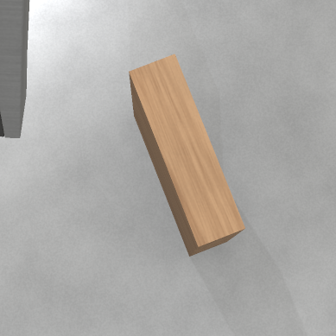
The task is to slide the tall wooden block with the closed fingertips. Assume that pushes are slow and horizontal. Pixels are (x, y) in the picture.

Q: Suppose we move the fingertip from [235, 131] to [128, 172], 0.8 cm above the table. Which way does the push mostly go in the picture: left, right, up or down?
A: left

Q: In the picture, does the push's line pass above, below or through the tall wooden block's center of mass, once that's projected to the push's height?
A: Above it

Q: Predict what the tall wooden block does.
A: It slides, and turns counterclockwise by about 55° (seen from above).
